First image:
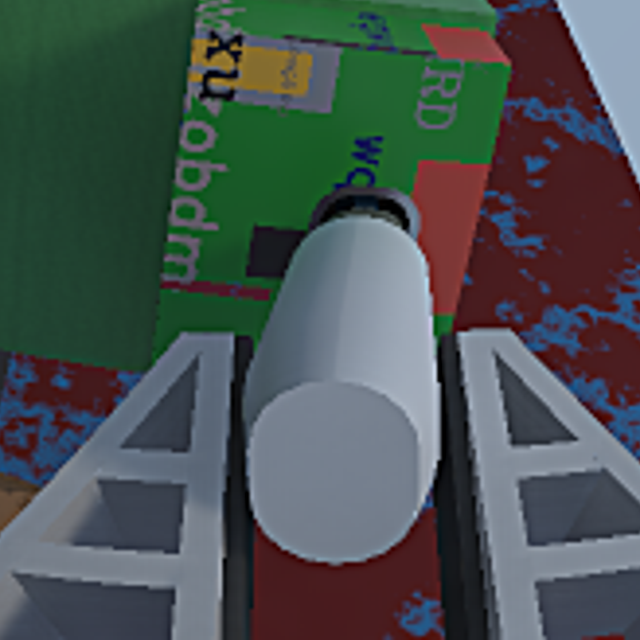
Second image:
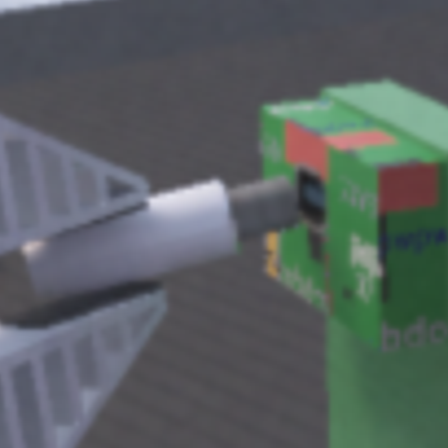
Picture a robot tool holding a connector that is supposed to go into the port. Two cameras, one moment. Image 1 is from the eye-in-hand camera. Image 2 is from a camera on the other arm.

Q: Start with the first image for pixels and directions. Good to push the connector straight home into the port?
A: Not yet. Tilt the connector's back end 5° right and 16° farther from the camera, pivoting on its leading end. Turn it 9° clockwise, as seen from its back end. Then guide it straight in.
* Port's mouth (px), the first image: (360,248)
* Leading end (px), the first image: (363,264)
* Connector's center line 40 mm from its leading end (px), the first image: (336,456)
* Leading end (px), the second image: (293,200)
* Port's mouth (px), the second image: (310,197)
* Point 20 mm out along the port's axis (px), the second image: (192,214)
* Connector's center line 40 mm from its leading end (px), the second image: (45,264)
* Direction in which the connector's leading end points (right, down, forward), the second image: [0.96, -0.25, 0.11]
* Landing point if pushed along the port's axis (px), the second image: (311,197)
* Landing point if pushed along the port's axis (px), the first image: (359,248)

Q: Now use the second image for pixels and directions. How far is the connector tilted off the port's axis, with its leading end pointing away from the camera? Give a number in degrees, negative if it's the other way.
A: -16

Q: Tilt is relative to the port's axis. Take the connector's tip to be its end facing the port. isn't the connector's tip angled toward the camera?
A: yes
